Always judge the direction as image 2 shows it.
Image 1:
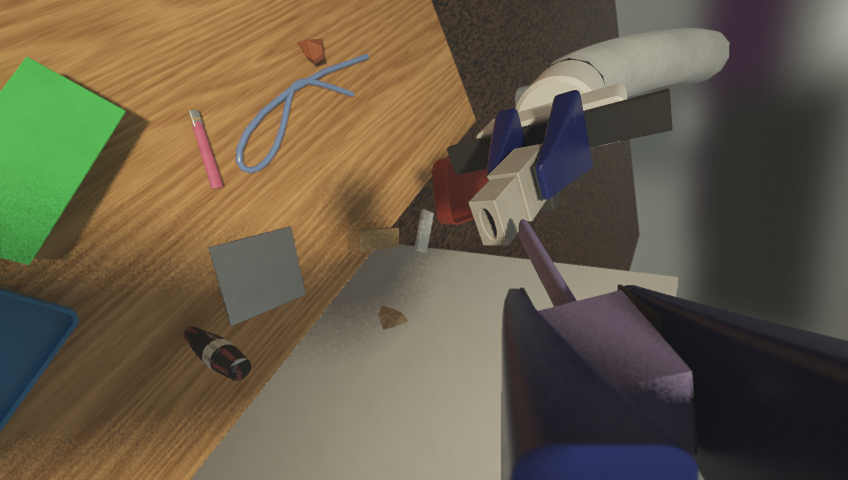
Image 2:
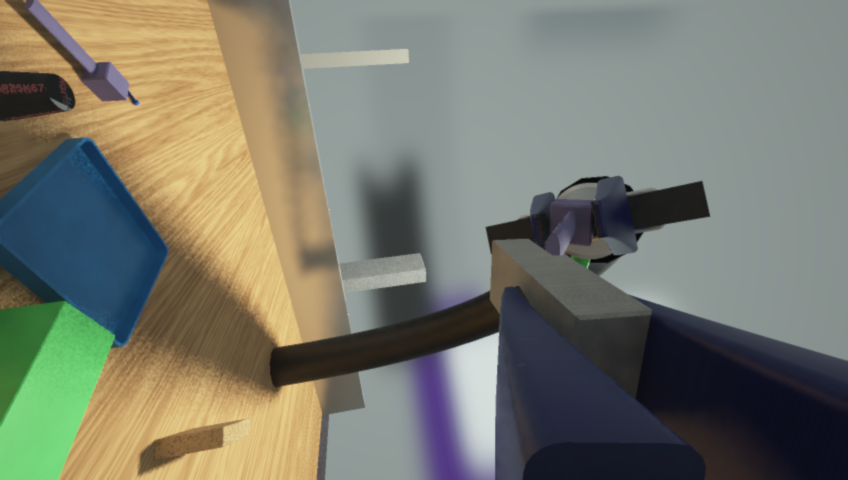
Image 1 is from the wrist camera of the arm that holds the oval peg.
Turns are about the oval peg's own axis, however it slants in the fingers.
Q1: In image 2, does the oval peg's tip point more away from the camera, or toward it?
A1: toward
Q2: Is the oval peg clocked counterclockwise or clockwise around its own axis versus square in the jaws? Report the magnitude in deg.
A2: clockwise, 16 degrees
